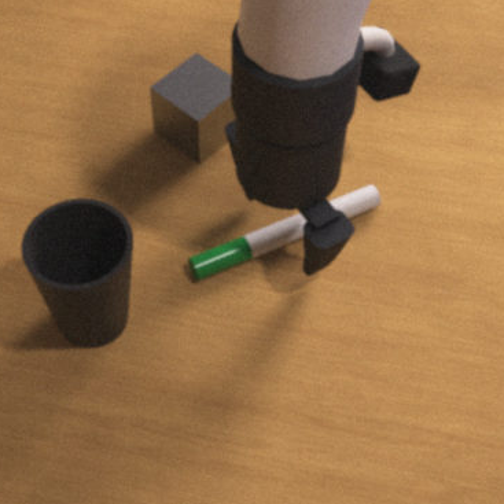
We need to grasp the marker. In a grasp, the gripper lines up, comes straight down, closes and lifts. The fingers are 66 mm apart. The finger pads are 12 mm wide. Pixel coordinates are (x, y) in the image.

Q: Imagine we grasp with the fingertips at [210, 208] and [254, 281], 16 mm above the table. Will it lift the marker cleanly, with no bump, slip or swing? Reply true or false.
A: false
